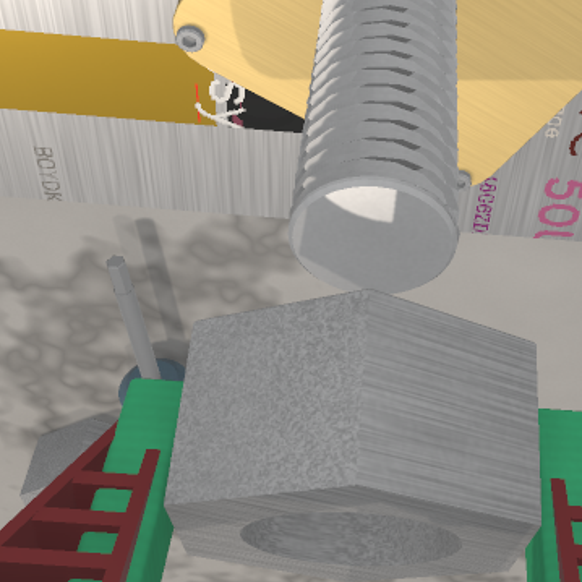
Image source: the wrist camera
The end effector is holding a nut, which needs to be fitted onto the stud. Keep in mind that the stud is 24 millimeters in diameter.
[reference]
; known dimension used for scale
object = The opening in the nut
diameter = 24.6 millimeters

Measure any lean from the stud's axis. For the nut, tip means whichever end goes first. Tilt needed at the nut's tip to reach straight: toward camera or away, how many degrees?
Away, 14°

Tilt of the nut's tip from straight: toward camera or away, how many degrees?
Toward, 14°
